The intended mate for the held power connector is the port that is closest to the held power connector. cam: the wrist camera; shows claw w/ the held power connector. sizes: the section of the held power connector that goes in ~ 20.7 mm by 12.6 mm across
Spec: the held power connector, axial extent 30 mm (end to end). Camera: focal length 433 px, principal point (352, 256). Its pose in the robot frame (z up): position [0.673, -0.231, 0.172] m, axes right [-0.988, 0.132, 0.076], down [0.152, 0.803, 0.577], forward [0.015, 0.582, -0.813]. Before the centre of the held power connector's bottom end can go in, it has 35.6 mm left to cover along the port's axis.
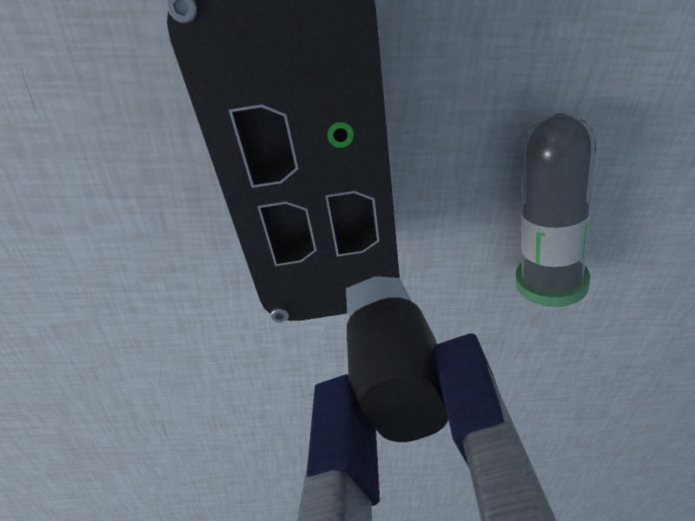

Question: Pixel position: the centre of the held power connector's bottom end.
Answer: (387, 308)
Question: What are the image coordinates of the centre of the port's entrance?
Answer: (354, 223)
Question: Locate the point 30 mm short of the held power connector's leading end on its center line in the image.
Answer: (405, 409)
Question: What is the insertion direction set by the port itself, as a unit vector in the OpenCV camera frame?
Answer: [-0.08, -0.58, 0.81]
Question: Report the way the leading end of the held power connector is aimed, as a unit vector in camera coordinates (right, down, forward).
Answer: [-0.04, -0.54, 0.84]
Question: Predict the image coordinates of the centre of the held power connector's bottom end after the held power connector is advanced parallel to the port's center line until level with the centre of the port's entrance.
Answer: (371, 231)
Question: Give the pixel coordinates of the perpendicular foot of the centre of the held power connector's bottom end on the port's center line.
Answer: (365, 299)
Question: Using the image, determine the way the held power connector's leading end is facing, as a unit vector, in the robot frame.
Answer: [-0.03, 0.05, -1.00]
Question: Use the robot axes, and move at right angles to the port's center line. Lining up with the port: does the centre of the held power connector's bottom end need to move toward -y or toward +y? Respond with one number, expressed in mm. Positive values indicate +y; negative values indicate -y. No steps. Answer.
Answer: -3.8
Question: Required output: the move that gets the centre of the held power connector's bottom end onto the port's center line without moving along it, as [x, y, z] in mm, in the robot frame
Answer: [4.9, -3.8, 0.0]
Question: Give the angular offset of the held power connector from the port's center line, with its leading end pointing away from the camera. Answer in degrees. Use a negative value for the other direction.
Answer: 3.1
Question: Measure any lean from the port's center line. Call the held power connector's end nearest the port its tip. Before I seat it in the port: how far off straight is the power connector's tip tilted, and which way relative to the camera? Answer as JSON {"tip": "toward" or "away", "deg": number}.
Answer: {"tip": "away", "deg": 3.1}
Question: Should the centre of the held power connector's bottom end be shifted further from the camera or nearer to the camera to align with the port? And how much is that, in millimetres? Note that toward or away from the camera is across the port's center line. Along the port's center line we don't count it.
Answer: nearer, 3.9 mm
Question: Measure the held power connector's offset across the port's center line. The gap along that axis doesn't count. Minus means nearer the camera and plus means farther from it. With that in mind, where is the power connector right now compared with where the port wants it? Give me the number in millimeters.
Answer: +3.9 mm
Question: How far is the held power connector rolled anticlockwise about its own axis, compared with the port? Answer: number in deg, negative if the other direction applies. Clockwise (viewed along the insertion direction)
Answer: 17.9
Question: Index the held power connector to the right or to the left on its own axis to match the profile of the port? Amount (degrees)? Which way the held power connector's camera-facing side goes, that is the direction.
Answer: right, 17.9 degrees
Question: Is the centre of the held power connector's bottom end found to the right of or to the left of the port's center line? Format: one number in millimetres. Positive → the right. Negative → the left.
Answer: 4.7
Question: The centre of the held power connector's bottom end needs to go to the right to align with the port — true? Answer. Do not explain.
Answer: no
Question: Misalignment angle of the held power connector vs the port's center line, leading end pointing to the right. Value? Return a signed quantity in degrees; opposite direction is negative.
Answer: 1.4
